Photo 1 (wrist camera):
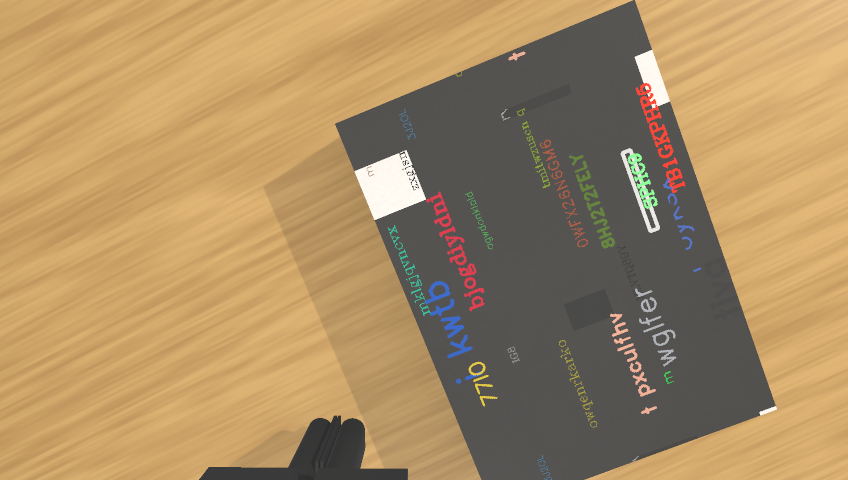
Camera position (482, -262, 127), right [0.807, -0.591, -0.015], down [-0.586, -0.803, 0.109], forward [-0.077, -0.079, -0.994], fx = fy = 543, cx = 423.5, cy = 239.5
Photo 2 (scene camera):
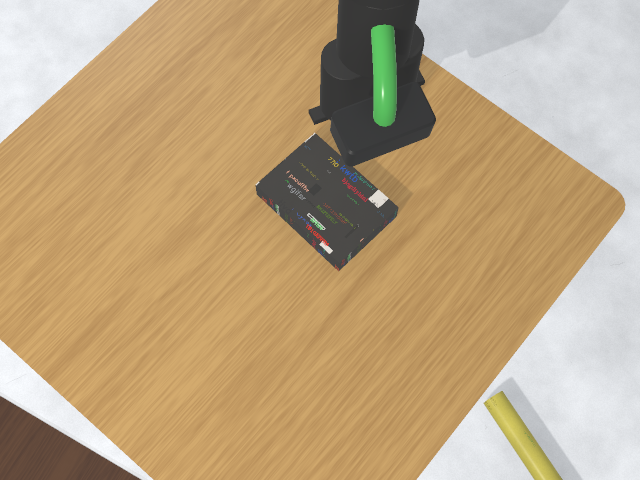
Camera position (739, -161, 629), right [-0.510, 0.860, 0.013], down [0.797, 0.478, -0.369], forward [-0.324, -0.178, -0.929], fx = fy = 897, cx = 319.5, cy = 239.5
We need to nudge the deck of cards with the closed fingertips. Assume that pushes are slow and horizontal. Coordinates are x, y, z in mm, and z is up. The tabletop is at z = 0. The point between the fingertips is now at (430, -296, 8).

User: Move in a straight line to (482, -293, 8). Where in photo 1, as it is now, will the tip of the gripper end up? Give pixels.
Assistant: (514, 294)

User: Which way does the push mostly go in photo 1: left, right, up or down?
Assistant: right

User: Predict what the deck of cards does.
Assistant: It slides along with almost no turn.
